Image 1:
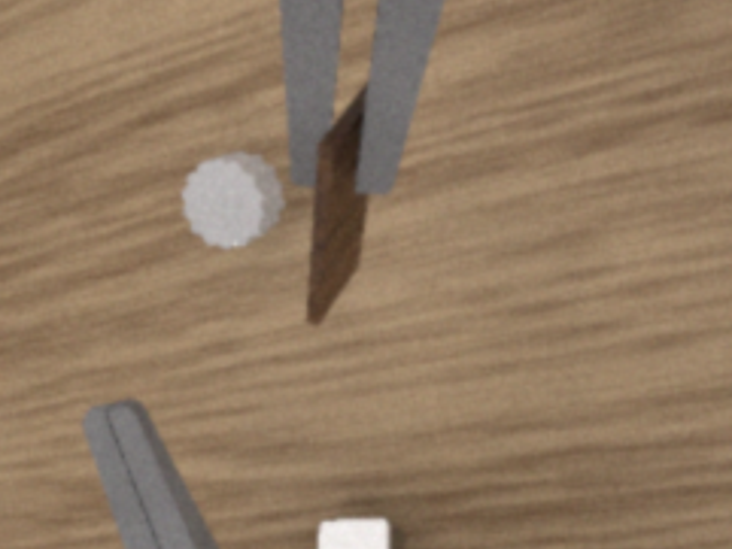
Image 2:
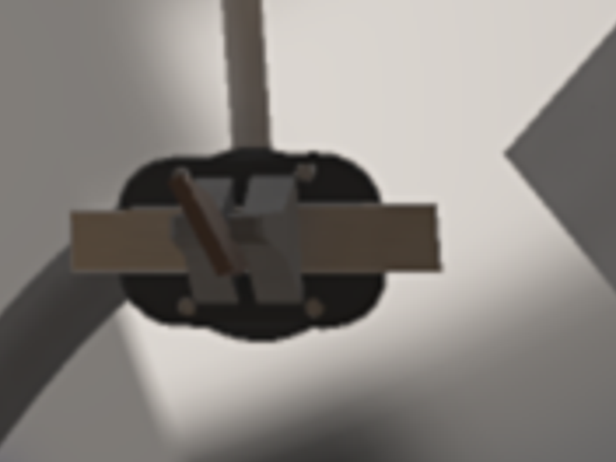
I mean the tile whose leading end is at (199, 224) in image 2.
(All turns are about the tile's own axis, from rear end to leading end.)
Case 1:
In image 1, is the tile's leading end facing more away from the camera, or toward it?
away
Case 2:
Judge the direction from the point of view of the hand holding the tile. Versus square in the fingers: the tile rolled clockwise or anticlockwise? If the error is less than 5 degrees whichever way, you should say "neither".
clockwise
